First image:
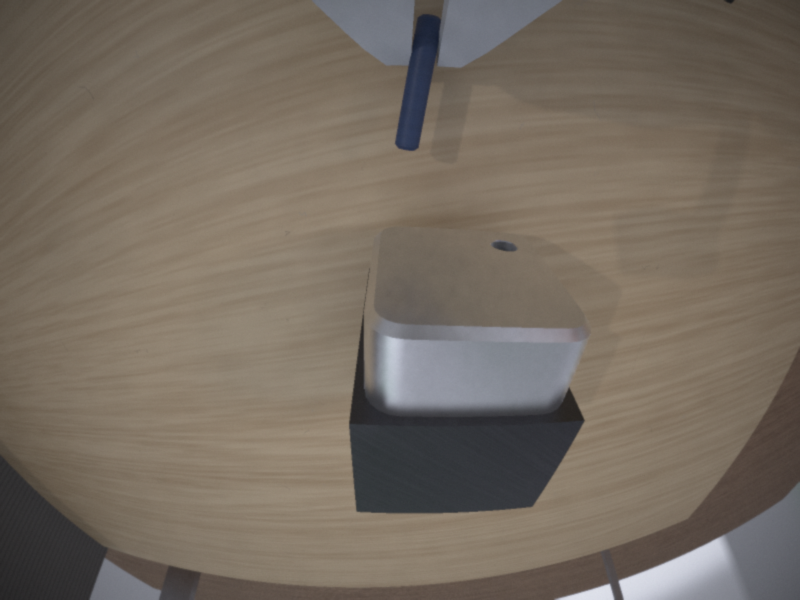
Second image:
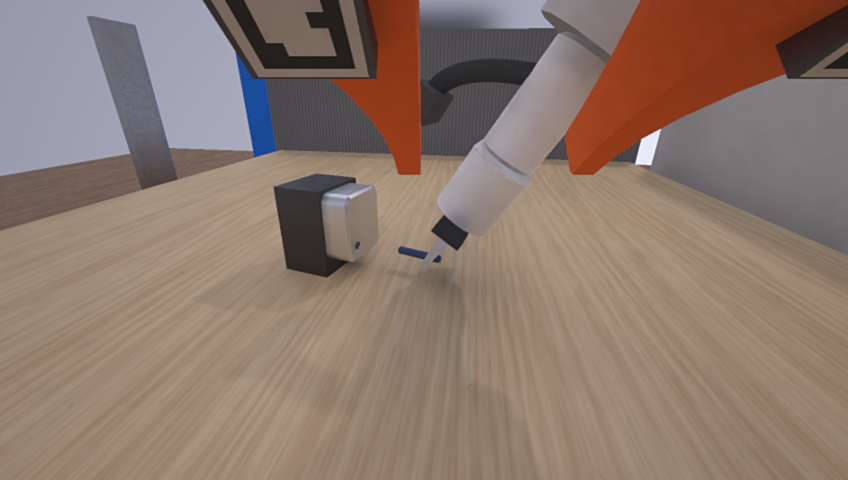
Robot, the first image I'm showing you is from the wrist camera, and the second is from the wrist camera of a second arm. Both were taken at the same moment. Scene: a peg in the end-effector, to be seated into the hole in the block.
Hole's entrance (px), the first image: (504, 245)
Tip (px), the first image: (406, 149)
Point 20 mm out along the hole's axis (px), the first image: (515, 176)
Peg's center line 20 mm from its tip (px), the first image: (418, 80)
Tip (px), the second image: (399, 249)
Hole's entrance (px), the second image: (357, 245)
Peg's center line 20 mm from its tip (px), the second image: (419, 254)
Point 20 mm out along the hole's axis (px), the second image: (380, 249)
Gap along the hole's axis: 23.1 mm
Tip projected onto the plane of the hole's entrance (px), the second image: (375, 245)
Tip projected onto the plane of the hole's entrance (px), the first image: (402, 225)

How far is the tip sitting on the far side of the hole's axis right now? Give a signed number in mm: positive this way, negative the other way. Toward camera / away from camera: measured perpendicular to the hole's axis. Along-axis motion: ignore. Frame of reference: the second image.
+30.7

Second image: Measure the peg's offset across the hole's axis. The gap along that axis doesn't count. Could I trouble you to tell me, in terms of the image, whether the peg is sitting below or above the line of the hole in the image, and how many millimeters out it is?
Above, 2.7 mm

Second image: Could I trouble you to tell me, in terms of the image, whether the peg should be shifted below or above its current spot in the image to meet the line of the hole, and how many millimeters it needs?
Below, 2.7 mm

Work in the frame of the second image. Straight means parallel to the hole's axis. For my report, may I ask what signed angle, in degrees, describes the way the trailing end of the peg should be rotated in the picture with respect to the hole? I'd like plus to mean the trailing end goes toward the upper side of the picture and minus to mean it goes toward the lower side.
+3.2°

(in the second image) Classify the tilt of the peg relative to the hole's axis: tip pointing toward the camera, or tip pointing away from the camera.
Away

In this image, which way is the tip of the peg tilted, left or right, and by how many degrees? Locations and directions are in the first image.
Left, 6.9 degrees
